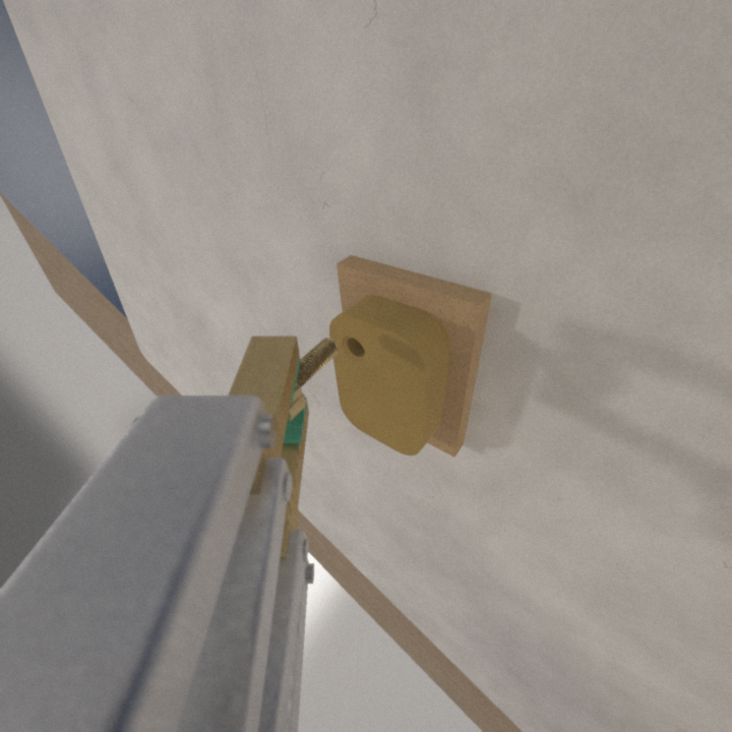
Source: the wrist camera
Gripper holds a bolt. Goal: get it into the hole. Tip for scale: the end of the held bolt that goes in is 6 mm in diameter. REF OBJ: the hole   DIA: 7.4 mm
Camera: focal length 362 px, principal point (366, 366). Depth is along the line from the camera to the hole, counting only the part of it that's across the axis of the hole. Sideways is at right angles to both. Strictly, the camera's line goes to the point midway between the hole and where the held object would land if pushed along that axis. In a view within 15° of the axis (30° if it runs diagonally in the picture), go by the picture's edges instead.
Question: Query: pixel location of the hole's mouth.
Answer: (353, 349)
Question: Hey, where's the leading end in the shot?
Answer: (331, 345)
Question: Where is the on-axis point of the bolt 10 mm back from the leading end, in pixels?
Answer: (308, 366)
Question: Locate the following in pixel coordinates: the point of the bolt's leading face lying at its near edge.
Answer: (335, 341)
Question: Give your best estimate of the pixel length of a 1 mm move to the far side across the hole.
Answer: 1.8
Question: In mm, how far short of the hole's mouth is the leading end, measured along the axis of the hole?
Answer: 11 mm
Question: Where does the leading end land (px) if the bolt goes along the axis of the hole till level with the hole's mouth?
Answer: (354, 327)
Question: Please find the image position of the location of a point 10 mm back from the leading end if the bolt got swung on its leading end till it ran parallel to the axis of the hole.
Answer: (307, 364)
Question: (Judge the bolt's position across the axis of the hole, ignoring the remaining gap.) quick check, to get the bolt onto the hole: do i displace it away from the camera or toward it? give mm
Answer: away from the camera, 8 mm
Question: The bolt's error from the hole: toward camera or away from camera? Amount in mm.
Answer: Toward camera, 8 mm.
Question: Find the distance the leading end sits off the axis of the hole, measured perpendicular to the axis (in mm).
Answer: 10 mm
